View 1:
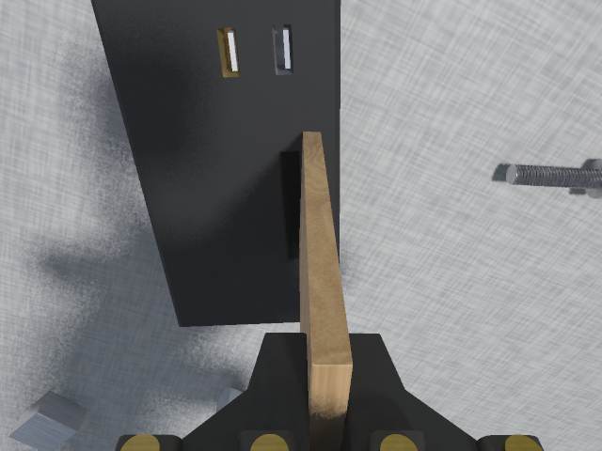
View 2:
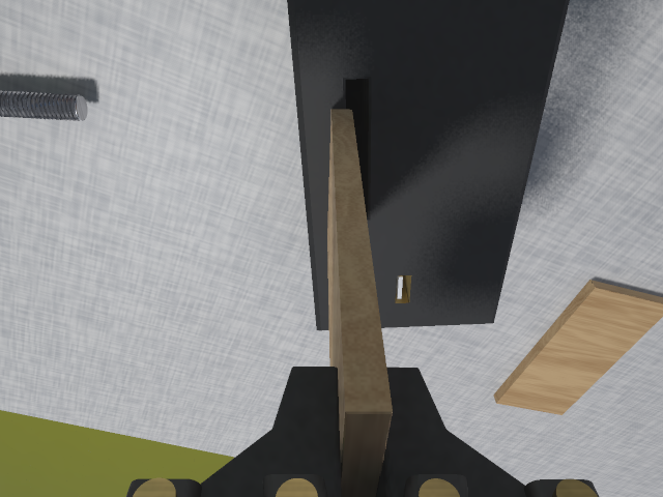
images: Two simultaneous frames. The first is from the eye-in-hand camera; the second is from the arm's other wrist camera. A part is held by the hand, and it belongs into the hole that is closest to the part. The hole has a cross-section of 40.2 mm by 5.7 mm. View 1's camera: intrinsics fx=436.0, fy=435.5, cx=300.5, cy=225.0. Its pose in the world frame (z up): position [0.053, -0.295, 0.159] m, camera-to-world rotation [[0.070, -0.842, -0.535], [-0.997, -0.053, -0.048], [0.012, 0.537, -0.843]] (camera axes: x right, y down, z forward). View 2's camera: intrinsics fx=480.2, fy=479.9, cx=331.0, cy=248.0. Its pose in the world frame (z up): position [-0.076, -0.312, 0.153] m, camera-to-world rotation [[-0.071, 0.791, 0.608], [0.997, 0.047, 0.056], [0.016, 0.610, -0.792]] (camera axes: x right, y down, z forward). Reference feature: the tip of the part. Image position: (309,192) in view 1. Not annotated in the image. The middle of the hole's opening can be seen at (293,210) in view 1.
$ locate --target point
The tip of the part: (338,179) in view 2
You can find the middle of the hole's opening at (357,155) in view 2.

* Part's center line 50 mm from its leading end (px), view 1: (315,298)
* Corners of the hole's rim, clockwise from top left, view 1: (280,152), (299,152), (304,259), (288,260)
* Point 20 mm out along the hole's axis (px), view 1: (293,245)
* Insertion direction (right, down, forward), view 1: [-0.01, -0.54, 0.84]
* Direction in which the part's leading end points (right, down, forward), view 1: [-0.01, -0.53, 0.85]
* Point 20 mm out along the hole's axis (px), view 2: (363,195)
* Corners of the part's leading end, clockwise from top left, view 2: (331,108), (352,109), (344,237), (327,237)
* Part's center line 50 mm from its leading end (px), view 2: (346,310)
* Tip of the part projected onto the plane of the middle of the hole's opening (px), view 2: (338,178)
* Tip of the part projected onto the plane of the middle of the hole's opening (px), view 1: (309,191)
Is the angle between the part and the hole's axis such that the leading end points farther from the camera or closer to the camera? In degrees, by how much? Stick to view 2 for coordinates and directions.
Closer, 1°
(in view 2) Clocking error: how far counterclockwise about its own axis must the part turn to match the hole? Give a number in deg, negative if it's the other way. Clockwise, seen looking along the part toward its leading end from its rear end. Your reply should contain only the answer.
4
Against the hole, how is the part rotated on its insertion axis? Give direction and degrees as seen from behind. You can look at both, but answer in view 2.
Clockwise 4°
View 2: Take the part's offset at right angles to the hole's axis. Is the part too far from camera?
Yes
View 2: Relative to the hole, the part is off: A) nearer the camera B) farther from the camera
B
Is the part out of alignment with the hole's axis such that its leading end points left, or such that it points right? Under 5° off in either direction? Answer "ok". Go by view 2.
ok
